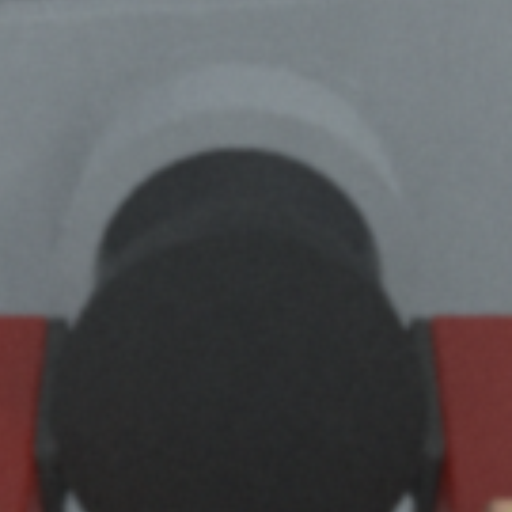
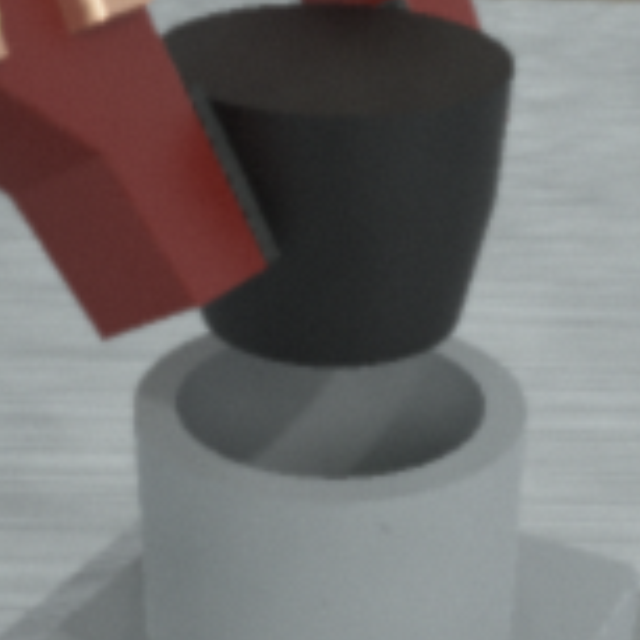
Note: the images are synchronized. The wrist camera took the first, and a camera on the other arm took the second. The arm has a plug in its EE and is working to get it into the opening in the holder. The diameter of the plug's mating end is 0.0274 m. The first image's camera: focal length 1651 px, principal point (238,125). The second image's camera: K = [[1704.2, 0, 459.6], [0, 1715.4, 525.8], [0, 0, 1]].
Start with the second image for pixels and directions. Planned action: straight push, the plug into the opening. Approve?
Yes. It's lined up and straight, so slide it straight in.
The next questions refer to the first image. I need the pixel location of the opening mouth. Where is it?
(237,288)
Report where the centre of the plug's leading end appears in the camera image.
(239,320)
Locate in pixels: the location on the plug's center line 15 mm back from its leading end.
(239,382)
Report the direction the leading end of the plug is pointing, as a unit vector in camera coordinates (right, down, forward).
[0.00, -0.22, 0.98]
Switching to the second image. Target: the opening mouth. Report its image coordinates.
(331,399)
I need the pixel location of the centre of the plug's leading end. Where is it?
(331,308)
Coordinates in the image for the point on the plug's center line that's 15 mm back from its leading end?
(332,140)
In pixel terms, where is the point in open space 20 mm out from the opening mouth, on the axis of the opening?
(333,185)
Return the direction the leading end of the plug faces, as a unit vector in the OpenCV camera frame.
[-0.05, 0.84, 0.54]
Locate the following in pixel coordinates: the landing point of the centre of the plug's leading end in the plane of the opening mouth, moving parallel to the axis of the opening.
(330,399)
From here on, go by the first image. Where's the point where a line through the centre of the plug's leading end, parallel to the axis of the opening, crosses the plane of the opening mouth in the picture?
(239,289)
